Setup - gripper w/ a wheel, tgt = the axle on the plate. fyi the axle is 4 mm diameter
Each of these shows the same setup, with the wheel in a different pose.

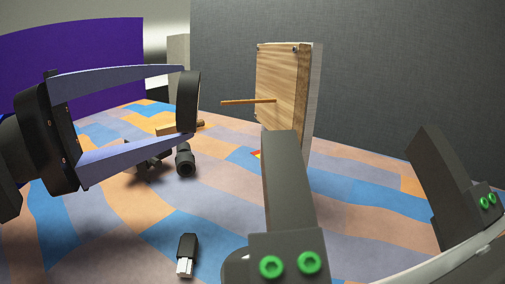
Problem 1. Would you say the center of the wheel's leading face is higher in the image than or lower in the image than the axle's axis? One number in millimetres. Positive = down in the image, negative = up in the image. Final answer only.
-2.6
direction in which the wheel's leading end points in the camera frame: [0.97, 0.05, 0.26]
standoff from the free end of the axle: 20.9 mm

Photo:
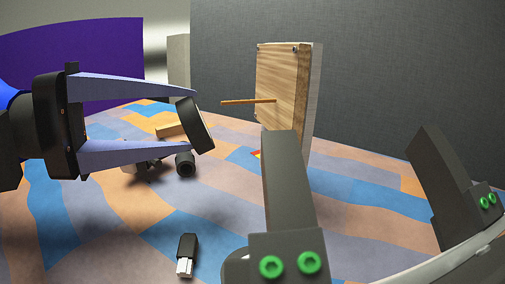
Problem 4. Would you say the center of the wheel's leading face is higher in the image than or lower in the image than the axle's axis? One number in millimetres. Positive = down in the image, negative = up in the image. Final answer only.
15.3
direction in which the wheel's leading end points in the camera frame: [0.90, -0.42, 0.14]
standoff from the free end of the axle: 16.5 mm

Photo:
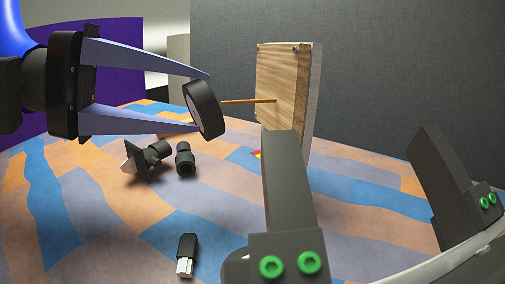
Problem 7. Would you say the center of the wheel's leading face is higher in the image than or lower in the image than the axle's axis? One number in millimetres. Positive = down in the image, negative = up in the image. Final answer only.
1.9
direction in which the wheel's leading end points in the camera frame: [0.83, -0.44, 0.34]
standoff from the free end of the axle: 9.5 mm
